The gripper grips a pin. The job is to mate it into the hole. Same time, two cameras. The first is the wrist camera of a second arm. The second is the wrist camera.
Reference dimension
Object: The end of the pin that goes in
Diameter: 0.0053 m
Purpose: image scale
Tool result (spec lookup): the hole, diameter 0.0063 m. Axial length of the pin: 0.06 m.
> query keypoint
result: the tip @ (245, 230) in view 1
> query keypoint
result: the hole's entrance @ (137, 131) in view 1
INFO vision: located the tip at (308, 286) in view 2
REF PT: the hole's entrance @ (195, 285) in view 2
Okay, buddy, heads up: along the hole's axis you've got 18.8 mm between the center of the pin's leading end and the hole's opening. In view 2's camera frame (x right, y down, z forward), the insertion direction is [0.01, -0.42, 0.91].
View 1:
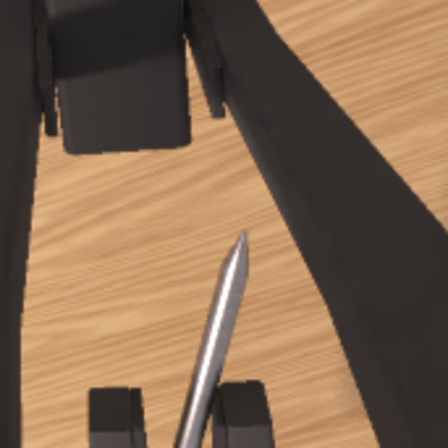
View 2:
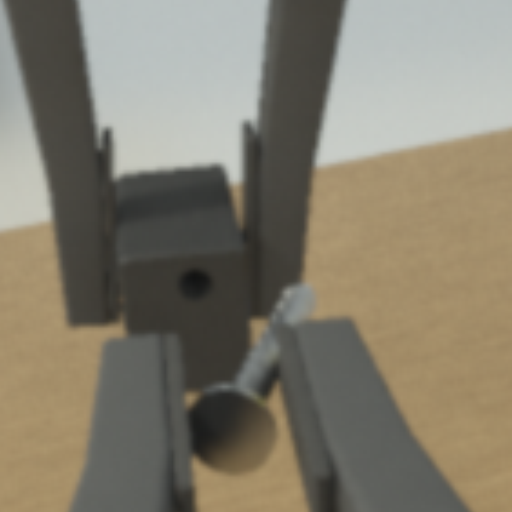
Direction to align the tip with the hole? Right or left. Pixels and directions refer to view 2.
Left

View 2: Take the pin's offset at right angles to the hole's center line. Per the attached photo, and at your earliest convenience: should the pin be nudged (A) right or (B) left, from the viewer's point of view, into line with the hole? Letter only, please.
B

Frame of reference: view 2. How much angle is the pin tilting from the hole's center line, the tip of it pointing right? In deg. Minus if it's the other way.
15

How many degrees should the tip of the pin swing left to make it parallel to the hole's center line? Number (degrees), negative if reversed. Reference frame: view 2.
15

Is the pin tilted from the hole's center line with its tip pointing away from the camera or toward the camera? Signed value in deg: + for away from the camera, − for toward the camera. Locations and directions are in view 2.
10

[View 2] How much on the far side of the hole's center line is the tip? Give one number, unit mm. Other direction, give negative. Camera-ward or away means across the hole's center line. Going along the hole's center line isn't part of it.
-4

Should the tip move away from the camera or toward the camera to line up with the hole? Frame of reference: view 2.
Away
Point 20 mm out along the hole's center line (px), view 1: (145, 217)
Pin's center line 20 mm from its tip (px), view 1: (220, 321)
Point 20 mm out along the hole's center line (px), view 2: (202, 335)
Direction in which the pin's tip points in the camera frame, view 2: [0.31, -0.30, 0.90]
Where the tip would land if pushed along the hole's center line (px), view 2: (294, 241)
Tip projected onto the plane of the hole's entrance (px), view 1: (241, 146)

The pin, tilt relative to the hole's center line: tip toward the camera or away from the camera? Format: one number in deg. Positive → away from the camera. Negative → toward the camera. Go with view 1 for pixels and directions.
9

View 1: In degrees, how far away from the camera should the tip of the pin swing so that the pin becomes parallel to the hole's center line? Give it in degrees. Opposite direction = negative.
-9
